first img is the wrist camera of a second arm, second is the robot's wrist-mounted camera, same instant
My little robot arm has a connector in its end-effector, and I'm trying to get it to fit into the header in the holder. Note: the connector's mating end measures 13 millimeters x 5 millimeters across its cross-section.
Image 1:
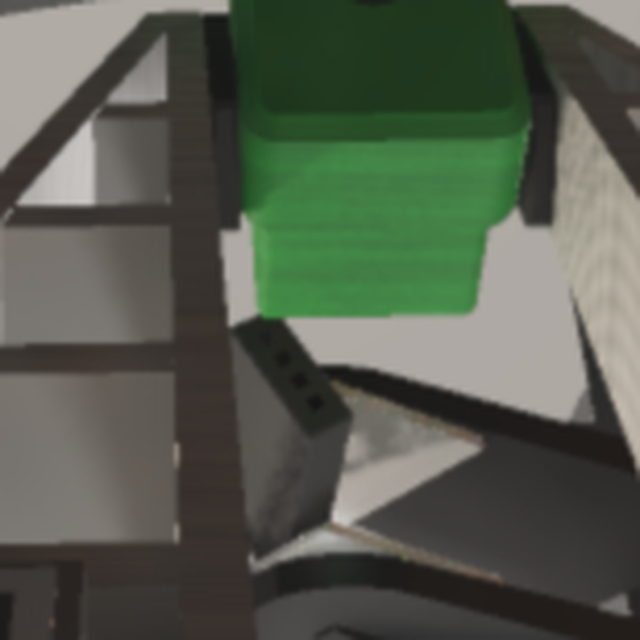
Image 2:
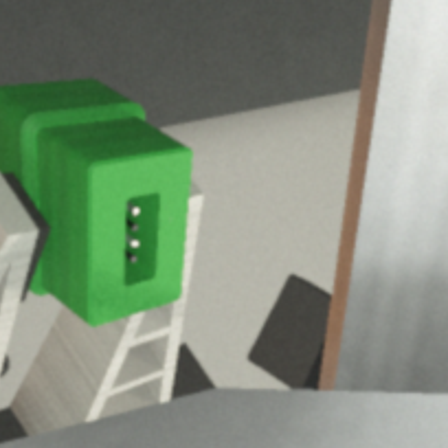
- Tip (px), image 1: (291, 369)
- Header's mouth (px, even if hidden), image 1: (353, 189)
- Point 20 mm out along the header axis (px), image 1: (341, 333)
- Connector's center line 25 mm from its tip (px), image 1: (265, 517)
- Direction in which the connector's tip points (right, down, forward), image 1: [0.05, -0.74, -0.67]
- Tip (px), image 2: (276, 318)
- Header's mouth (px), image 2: (141, 240)
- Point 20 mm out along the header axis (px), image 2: (236, 307)
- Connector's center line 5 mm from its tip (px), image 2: (304, 336)
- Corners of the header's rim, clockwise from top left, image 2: (126, 198), (160, 191), (155, 278), (123, 287)
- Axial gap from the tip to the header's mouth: 23.2 mm
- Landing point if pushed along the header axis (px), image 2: (166, 242)
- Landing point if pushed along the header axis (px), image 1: (300, 204)

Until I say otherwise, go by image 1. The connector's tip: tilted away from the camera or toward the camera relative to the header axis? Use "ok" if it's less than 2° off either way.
ok

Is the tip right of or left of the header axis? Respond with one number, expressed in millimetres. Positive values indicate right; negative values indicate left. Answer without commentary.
-4.1

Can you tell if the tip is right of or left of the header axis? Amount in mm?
Left, 4.1 mm

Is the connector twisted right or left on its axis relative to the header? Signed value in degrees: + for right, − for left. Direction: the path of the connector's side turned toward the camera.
+30

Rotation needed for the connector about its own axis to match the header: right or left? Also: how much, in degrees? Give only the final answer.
Left, 30°

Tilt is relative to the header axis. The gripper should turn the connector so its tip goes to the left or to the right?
So the tip goes to the left.

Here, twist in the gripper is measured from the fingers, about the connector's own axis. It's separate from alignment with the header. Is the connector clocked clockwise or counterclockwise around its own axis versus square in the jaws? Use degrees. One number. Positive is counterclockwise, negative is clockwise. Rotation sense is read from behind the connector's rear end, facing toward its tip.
-30

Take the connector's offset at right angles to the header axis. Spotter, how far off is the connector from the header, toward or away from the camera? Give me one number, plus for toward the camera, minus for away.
+1.9 mm

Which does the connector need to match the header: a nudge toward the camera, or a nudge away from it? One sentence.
It needs a nudge away from the camera.
